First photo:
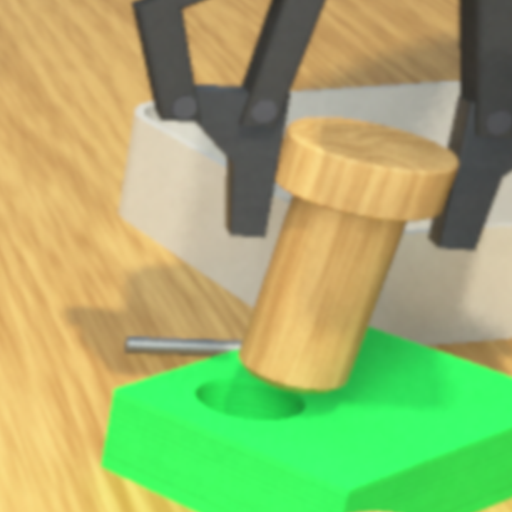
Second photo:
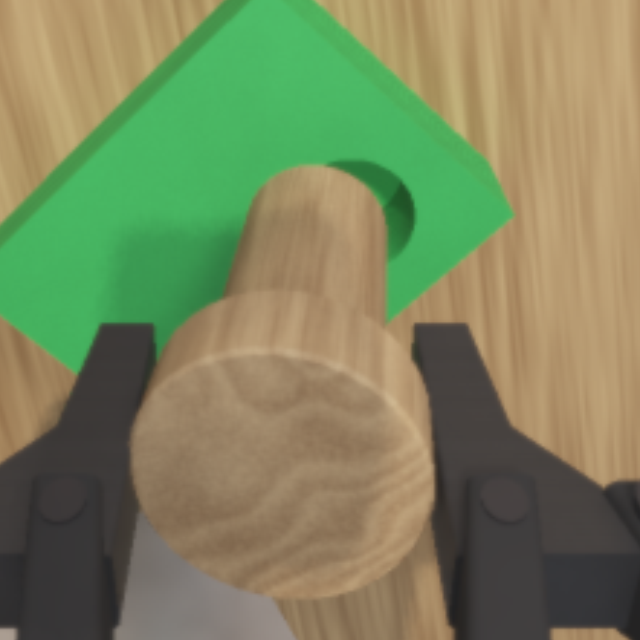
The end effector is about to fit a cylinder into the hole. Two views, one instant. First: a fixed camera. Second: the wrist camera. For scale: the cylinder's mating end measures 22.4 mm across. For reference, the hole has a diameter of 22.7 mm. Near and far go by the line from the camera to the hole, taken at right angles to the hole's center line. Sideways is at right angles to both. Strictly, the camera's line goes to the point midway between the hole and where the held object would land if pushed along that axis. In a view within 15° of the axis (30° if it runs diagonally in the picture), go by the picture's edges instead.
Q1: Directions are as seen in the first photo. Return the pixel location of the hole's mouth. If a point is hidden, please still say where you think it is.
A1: (249, 398)

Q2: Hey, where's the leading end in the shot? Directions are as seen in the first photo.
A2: (289, 374)

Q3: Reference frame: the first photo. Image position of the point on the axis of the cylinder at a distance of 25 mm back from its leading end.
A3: (329, 264)

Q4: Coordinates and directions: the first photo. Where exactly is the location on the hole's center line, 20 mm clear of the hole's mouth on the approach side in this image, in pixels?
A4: (268, 312)

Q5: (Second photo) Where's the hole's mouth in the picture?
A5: (350, 218)

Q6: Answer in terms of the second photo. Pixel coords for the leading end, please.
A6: (317, 221)

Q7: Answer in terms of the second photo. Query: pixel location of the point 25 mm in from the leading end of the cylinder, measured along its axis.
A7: (301, 322)

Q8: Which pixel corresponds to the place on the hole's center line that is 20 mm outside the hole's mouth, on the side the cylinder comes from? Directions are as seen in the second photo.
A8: (359, 290)

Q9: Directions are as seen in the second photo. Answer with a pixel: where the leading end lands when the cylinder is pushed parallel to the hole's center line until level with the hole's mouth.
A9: (315, 195)

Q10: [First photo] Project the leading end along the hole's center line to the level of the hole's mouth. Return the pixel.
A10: (281, 409)

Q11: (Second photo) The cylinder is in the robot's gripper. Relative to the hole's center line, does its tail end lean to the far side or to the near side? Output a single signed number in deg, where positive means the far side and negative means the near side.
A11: -1.0

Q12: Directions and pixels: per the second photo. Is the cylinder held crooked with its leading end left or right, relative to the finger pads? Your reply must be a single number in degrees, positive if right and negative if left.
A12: 6.9

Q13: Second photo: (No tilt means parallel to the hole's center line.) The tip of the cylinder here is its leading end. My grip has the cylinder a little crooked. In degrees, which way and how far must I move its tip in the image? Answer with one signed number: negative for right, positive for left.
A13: 6.5°

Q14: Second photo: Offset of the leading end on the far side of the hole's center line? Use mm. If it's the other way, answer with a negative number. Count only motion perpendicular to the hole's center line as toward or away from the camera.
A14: -4.9

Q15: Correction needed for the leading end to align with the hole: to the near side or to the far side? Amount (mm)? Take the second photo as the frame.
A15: far side, 4.9 mm

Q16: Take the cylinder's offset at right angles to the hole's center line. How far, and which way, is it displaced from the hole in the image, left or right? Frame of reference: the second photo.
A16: 5.6 mm left

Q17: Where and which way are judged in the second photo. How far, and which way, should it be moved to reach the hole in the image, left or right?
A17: 5.6 mm right
